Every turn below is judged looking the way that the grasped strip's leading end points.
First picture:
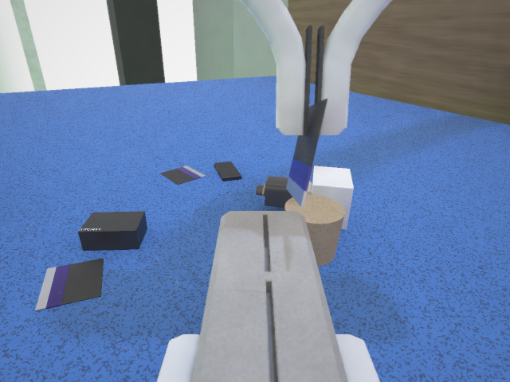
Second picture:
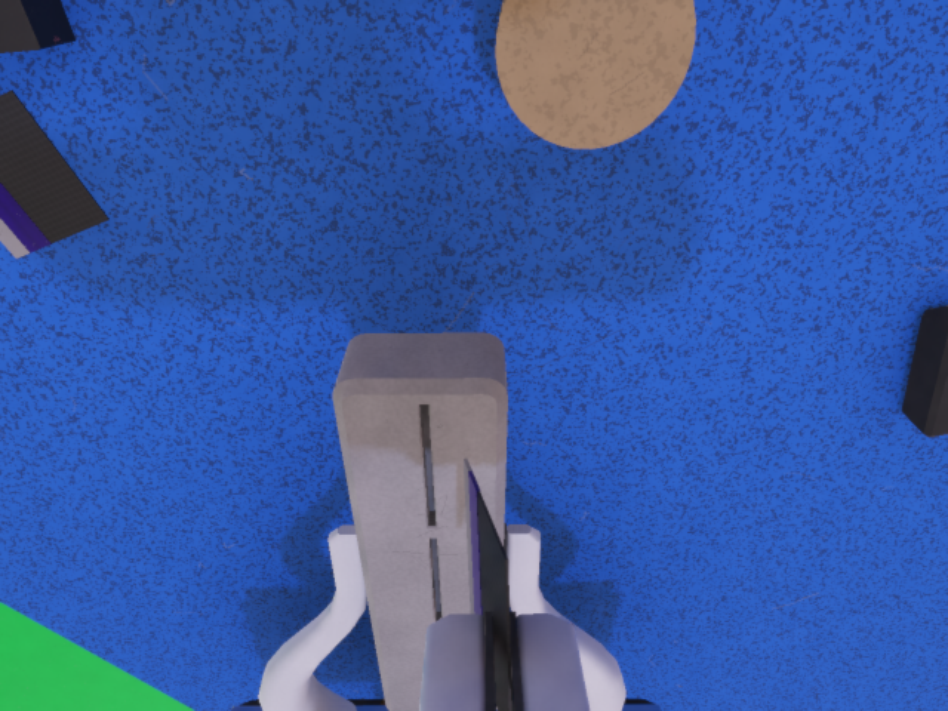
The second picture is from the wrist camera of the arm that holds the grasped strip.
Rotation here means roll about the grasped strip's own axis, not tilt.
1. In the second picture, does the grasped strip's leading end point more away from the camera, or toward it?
away

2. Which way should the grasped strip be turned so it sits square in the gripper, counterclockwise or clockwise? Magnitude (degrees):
2 degrees clockwise

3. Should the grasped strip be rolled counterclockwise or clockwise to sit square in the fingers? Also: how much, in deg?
2 degrees clockwise
